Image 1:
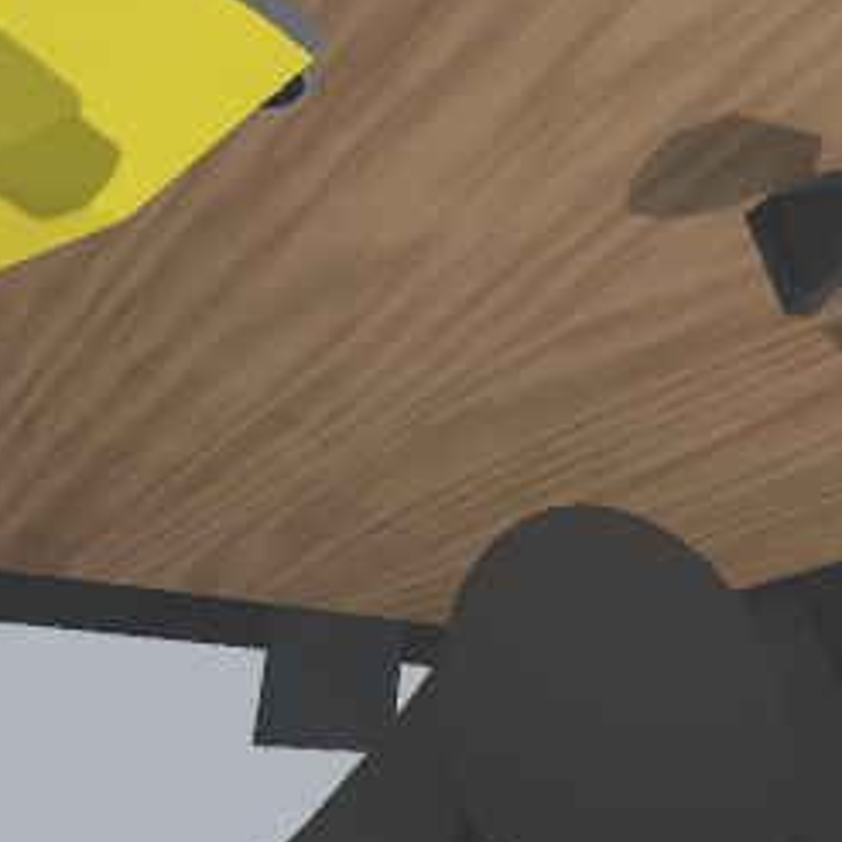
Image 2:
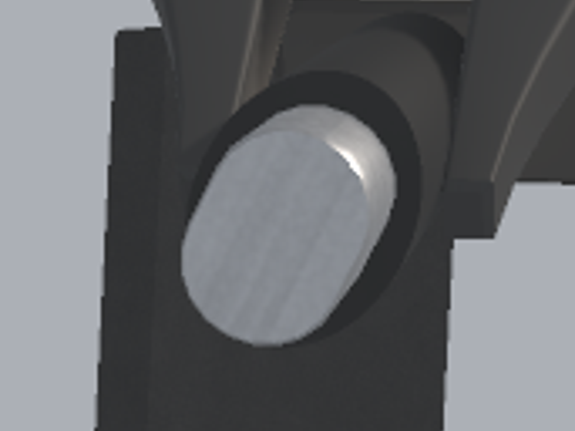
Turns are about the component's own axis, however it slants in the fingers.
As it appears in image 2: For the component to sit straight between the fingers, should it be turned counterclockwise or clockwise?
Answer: Counterclockwise
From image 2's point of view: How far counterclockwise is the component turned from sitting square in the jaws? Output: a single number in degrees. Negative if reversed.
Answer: -26
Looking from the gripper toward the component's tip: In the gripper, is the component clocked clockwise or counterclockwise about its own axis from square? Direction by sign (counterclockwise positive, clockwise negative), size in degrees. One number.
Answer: 26
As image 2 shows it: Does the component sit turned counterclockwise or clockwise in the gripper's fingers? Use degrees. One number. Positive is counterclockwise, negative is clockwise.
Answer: -26
